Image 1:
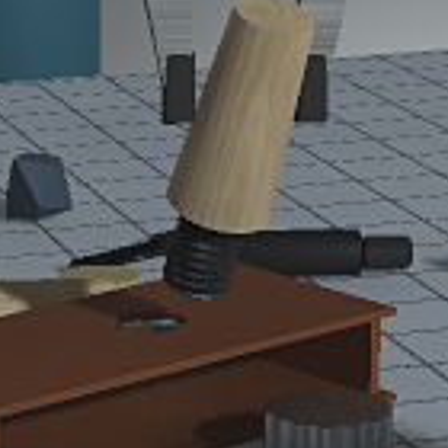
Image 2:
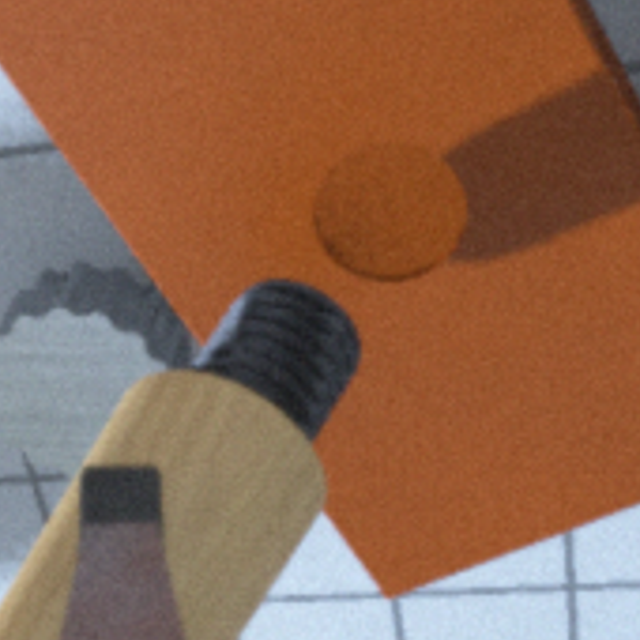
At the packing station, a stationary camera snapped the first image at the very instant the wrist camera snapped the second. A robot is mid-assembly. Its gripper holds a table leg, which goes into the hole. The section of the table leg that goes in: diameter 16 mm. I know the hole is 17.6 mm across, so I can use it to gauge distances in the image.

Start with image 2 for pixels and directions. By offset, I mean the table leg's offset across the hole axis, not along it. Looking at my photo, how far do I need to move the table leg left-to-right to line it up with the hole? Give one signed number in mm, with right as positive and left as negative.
+8.1 mm

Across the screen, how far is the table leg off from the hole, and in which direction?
8.1 mm to the left

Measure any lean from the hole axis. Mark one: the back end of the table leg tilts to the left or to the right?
left

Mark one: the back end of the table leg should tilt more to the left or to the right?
right

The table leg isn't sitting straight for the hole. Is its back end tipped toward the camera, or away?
Away

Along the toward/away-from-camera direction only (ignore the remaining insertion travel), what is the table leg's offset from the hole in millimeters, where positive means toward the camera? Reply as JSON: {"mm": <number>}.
{"mm": -10.2}
